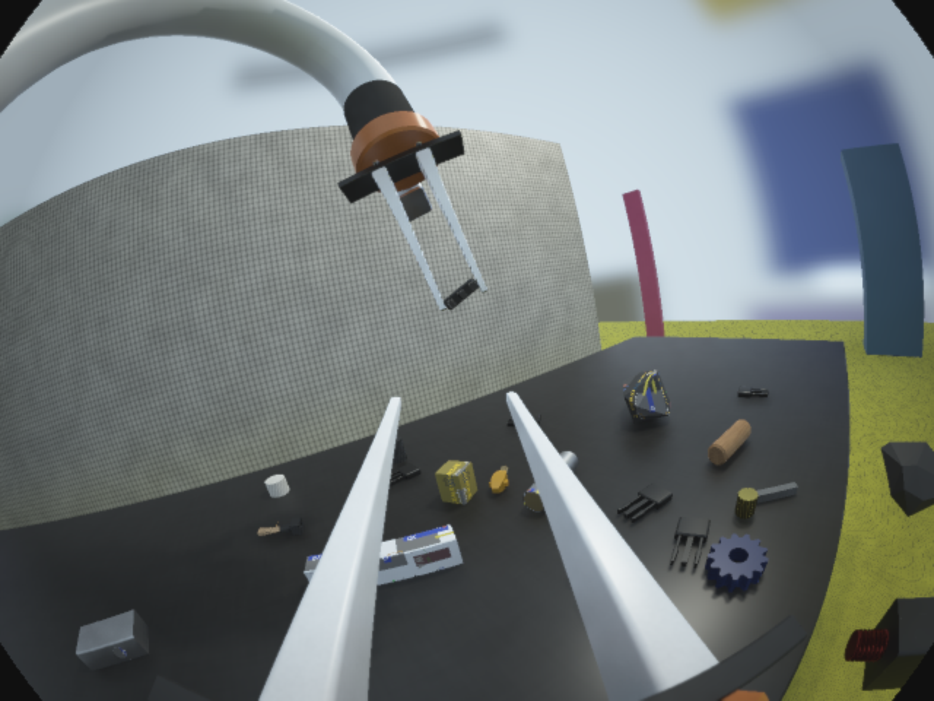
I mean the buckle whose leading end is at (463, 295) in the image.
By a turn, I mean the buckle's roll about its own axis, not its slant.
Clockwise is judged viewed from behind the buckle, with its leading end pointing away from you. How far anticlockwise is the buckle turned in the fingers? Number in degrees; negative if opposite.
-16.0

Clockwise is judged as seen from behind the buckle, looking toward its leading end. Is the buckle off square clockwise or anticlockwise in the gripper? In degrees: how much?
16.0° clockwise

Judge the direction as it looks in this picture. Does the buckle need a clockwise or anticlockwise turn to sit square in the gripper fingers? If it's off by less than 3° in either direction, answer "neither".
clockwise

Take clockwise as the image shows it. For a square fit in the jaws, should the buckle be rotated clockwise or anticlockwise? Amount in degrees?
16.0° clockwise
